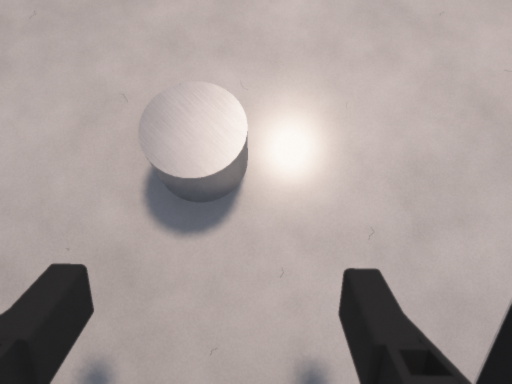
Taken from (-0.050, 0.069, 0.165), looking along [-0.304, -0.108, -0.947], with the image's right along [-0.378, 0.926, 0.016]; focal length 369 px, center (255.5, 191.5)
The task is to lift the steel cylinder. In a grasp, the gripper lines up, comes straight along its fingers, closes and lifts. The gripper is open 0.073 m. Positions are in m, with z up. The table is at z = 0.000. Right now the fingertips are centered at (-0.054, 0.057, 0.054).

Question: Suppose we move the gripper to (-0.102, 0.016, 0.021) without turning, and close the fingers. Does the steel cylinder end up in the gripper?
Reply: Yes.

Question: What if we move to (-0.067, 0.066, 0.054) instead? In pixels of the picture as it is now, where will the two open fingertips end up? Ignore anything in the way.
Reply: (139, 258) and (381, 262)

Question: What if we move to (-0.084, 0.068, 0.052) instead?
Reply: (171, 210) and (401, 214)

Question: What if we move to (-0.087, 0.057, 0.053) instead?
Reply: (145, 190) and (371, 194)

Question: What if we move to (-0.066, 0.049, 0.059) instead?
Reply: (80, 236) and (329, 240)

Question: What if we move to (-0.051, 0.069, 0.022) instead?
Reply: (149, 315) and (347, 318)
